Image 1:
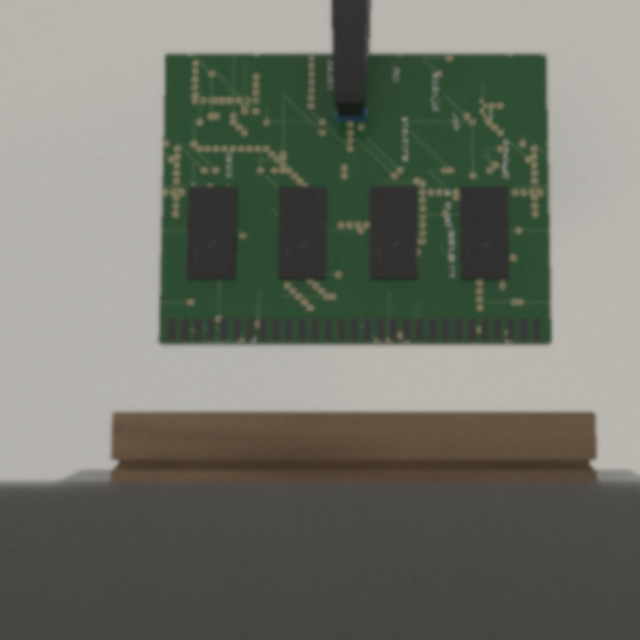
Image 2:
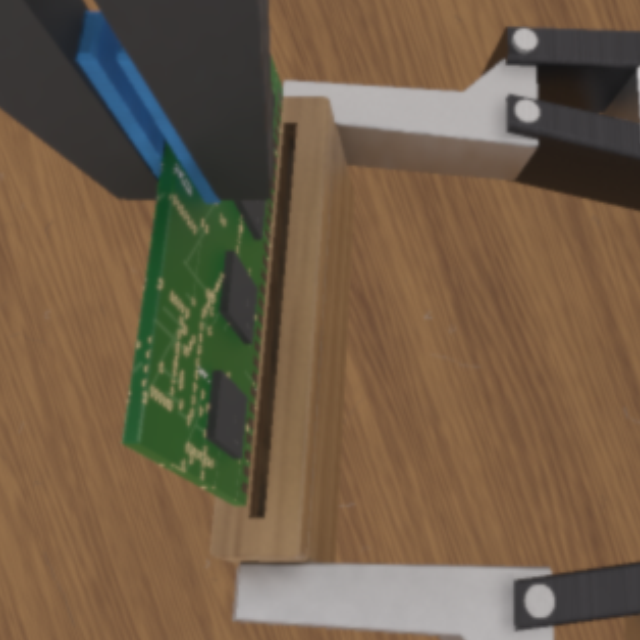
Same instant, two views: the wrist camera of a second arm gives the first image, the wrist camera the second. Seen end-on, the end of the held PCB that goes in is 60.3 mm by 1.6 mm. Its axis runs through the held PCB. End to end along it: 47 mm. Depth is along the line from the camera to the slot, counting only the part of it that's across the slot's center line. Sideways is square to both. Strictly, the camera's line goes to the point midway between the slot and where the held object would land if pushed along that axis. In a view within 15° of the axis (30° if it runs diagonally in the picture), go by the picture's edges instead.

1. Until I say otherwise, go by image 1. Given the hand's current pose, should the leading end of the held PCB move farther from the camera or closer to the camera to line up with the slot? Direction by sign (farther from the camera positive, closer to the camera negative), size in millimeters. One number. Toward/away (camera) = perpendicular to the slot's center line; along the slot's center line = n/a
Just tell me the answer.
0.0
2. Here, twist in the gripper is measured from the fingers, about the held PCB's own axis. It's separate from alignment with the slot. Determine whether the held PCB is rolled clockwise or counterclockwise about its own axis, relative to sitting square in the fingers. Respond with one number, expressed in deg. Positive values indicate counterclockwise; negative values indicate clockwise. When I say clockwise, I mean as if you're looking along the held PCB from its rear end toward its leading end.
0
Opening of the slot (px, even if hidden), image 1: (355, 415)
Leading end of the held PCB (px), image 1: (355, 344)
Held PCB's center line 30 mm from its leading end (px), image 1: (355, 156)
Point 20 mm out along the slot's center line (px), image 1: (355, 287)
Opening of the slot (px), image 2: (275, 303)
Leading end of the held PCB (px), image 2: (261, 280)
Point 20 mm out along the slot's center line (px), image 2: (248, 258)
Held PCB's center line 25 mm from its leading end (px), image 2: (221, 213)
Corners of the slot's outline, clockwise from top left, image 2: (283, 124), (297, 124), (265, 514), (249, 514)
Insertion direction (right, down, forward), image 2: [0.00, 0.42, 0.91]
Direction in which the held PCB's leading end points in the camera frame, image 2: [0.00, 0.42, 0.91]
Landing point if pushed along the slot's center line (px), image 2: (275, 303)
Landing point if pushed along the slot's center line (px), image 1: (355, 415)
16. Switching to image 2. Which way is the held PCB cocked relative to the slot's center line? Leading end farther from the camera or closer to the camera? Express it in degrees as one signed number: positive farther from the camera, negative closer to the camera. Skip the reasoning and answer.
0
